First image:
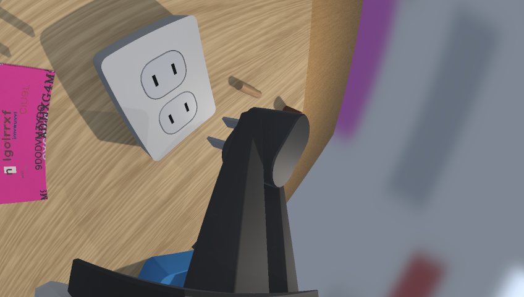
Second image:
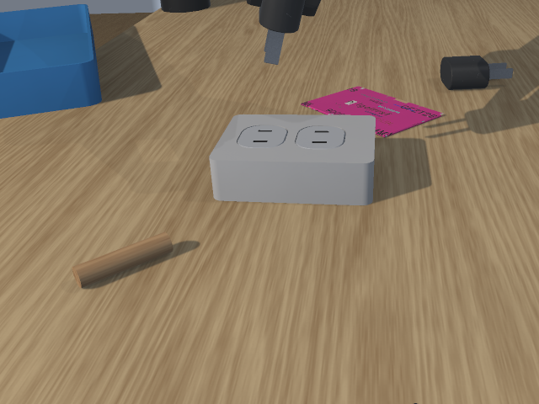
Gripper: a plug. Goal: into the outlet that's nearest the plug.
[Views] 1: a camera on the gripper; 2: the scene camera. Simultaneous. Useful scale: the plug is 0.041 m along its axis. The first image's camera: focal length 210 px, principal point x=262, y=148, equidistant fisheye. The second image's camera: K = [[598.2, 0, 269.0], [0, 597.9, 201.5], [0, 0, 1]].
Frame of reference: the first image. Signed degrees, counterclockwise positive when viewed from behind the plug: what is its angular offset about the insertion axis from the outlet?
+10

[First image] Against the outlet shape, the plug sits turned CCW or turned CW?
CCW

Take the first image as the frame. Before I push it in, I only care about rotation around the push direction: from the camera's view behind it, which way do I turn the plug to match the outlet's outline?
Clockwise

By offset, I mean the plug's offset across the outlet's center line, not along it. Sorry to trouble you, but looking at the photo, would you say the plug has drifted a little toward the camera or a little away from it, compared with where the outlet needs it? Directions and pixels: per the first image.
toward

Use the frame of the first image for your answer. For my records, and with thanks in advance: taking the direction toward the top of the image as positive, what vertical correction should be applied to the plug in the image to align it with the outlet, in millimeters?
-2.0 mm

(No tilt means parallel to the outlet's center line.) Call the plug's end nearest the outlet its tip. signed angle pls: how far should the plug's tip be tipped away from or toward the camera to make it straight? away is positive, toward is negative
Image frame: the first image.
-11°

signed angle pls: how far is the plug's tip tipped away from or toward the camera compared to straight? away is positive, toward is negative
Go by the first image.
+11°

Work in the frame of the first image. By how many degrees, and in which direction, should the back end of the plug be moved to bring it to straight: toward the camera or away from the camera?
11°, away from the camera

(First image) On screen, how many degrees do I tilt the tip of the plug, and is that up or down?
11°, up
